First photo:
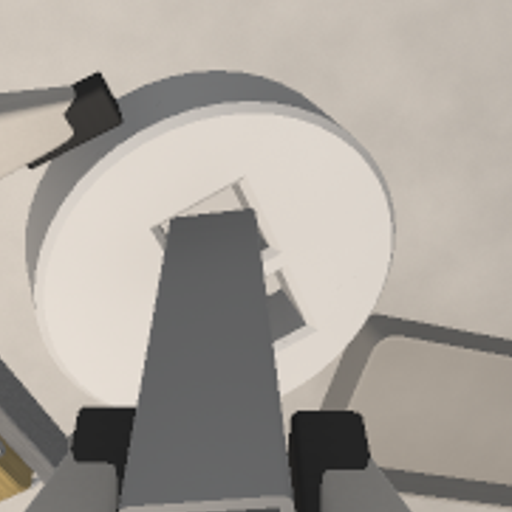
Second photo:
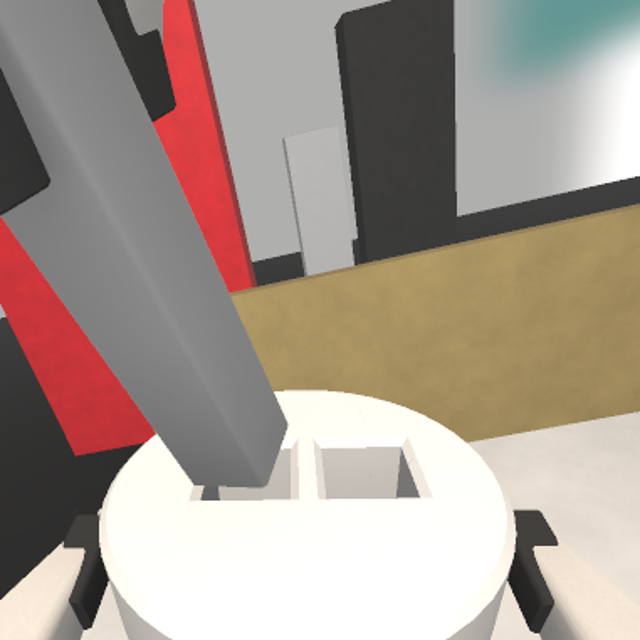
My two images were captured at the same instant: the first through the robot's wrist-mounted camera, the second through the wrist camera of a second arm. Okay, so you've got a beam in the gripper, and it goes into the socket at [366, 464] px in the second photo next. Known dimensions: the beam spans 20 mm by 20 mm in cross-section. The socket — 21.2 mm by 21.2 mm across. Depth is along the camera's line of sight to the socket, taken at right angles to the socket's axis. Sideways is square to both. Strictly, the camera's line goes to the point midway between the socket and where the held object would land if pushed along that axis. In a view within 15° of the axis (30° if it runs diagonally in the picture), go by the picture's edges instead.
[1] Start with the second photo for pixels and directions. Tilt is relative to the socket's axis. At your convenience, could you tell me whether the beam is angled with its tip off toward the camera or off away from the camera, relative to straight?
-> Away
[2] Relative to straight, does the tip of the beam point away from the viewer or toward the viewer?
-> away
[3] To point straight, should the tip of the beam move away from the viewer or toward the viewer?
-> toward
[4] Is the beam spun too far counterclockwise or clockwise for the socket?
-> Clockwise
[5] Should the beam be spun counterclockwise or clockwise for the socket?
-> Counterclockwise
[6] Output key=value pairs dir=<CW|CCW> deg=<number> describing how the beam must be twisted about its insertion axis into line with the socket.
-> dir=CCW deg=18
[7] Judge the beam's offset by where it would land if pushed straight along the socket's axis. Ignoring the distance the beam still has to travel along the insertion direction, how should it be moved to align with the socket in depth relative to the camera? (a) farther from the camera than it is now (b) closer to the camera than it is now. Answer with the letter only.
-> a
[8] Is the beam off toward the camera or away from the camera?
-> toward the camera
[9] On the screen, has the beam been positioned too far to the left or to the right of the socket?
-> It has been positioned too far to the left.
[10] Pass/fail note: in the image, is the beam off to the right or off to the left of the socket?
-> Off to the left
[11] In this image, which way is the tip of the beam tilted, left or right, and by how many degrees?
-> Right, 16 degrees
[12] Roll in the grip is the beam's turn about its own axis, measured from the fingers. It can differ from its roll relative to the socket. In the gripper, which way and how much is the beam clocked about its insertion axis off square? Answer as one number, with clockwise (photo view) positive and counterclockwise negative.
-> -7°
